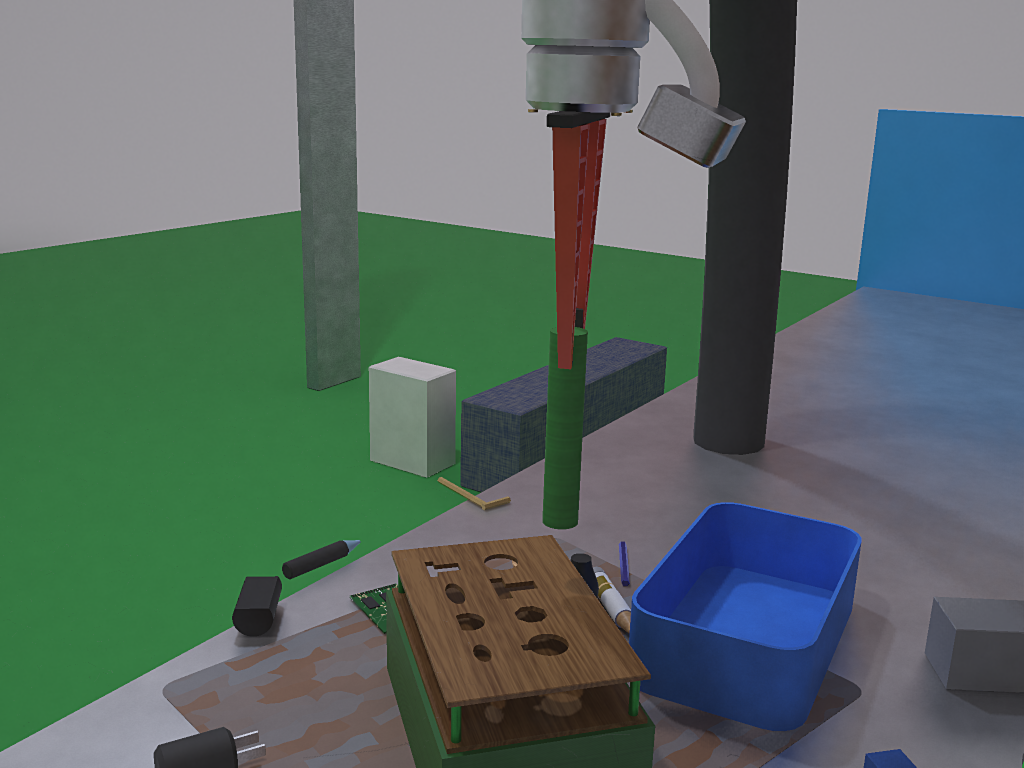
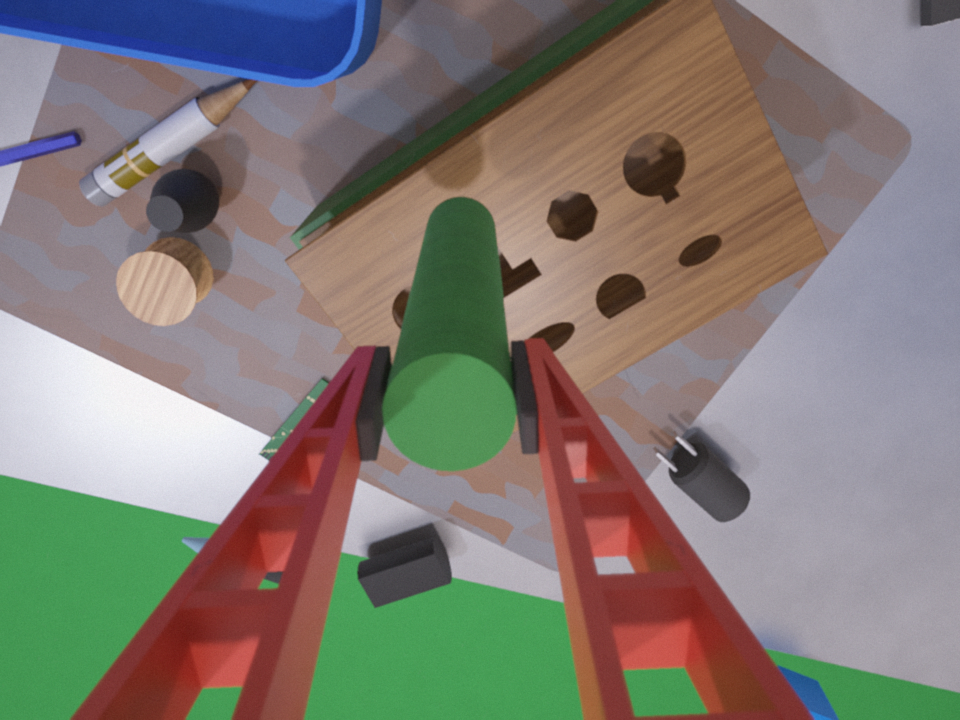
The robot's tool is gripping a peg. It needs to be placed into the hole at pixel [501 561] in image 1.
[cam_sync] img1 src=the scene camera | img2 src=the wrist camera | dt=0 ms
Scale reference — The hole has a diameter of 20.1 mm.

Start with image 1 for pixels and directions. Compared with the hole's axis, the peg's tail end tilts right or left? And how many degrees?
Right, 0.2°

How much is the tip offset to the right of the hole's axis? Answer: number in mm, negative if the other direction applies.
33.0

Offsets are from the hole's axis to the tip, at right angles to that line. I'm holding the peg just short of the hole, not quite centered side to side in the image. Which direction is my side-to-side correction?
Leftward.

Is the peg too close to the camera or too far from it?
Too close

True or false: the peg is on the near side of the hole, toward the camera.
True

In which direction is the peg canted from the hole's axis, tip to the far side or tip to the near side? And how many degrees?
Near side, 0.7°
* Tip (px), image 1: (560, 521)
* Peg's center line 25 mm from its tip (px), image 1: (562, 479)
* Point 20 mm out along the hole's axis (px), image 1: (501, 530)
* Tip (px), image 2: (461, 231)
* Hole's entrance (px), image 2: (420, 311)
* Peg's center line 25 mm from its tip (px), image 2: (459, 255)
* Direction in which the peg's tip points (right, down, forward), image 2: [-0.01, -0.41, 0.91]
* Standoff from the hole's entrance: 38.4 mm
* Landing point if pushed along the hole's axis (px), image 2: (461, 202)
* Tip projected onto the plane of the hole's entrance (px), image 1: (557, 584)

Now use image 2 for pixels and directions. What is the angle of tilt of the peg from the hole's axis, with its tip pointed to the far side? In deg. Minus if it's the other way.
-0.1

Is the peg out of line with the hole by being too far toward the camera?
Yes

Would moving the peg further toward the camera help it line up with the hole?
No
